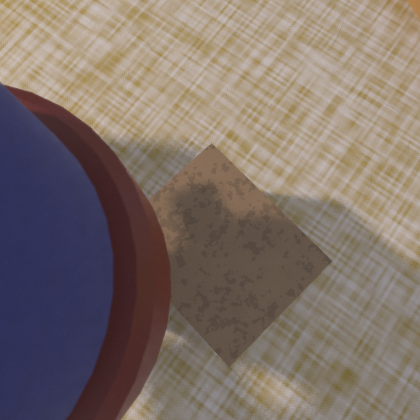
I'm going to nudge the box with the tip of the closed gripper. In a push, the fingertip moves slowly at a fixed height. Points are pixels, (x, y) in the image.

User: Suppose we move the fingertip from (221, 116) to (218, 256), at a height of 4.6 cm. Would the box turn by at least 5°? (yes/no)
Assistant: yes
